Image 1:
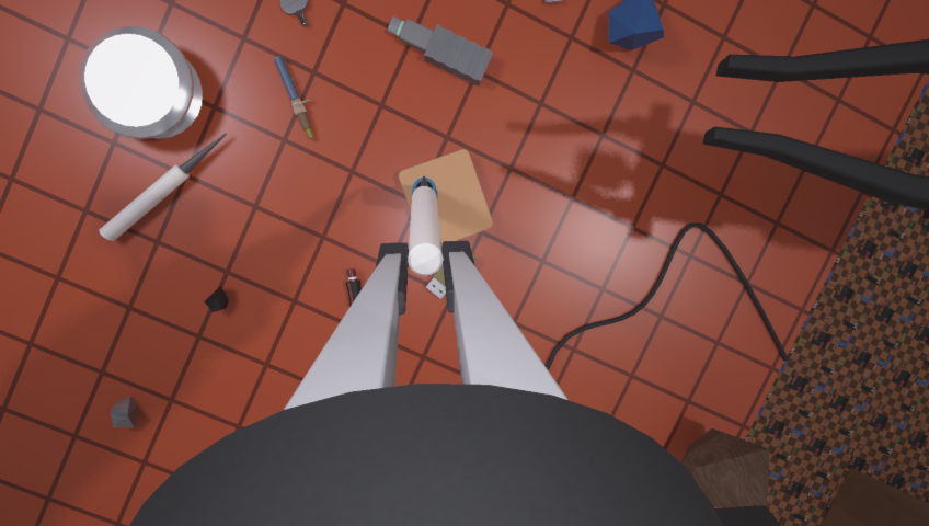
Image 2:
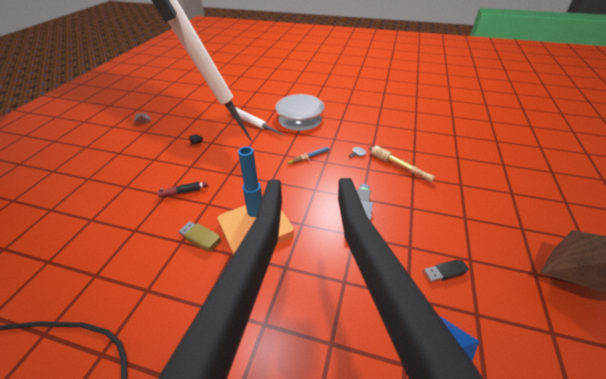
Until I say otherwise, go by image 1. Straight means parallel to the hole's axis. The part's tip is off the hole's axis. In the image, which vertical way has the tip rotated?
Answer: Up
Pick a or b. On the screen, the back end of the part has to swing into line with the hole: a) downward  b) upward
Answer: b
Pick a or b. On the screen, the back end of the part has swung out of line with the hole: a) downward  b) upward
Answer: a
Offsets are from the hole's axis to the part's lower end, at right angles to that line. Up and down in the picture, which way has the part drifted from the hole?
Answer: Up
